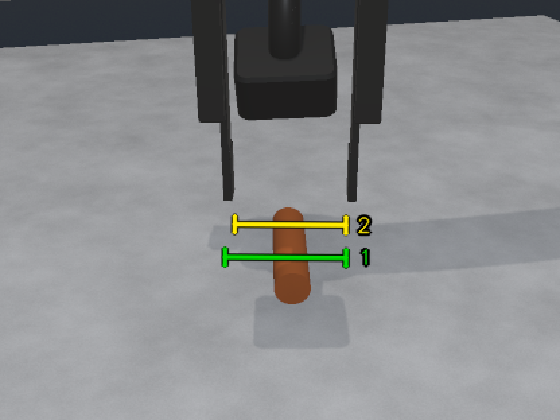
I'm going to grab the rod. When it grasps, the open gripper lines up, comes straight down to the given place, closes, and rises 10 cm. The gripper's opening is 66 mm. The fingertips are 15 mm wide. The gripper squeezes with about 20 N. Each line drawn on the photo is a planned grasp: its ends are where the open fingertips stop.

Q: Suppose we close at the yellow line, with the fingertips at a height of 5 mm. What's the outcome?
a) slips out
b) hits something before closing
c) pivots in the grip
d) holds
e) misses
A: d
